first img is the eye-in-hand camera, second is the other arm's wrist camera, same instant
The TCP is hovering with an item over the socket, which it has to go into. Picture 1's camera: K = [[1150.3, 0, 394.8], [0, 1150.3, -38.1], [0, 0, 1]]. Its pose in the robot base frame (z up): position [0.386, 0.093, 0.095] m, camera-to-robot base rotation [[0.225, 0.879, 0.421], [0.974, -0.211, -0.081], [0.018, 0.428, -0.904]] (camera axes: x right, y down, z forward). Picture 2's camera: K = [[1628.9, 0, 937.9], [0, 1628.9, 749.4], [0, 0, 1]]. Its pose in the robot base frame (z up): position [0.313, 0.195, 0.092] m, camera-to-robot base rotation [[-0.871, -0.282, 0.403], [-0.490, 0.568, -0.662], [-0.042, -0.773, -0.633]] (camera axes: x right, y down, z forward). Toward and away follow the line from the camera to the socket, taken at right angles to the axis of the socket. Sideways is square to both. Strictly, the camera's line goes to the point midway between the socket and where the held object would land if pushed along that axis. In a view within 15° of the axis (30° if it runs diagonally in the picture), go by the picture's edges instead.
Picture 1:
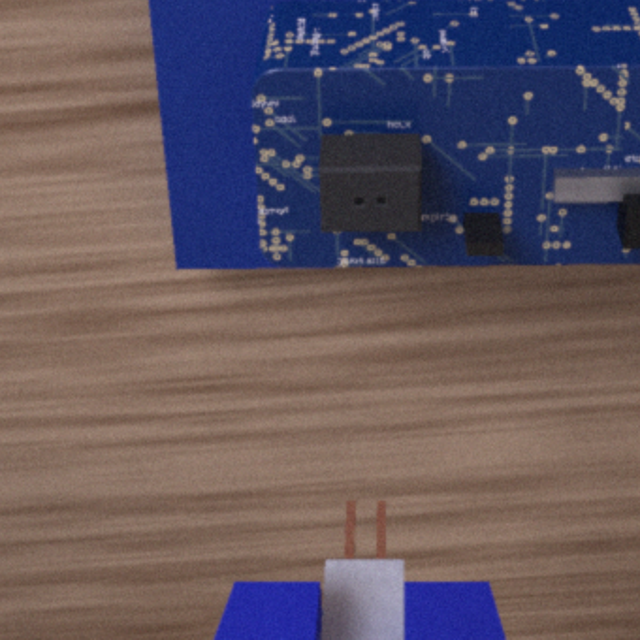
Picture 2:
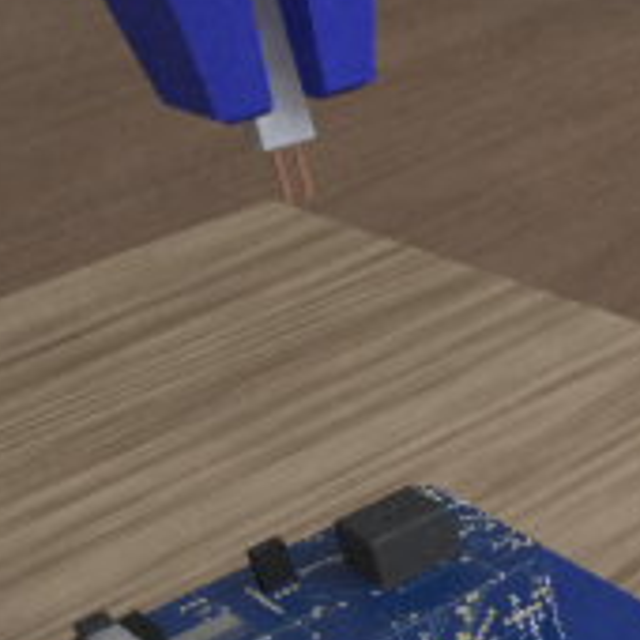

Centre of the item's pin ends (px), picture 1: [366, 503]
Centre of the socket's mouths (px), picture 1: [370, 201]
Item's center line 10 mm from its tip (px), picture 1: [363, 619]
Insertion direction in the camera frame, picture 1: [-0.02, -0.43, 0.90]
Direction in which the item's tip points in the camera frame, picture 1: [0.00, -0.46, 0.89]
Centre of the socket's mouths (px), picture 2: [390, 512]
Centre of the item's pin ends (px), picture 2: [299, 198]
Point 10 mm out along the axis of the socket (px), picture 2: [370, 442]
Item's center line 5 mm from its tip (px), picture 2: [285, 153]
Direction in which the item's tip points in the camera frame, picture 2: [0.06, 0.80, 0.60]
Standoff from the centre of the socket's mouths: 40.4 mm
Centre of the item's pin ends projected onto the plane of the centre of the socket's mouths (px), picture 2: [390, 510]
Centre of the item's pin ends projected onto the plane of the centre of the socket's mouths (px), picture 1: [368, 205]
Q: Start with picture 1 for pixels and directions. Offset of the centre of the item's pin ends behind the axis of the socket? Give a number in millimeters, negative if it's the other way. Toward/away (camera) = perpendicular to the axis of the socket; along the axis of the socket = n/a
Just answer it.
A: 0.5
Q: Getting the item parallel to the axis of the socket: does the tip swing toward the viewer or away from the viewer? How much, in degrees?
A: Away, 2°
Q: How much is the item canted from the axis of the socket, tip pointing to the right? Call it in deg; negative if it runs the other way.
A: 1
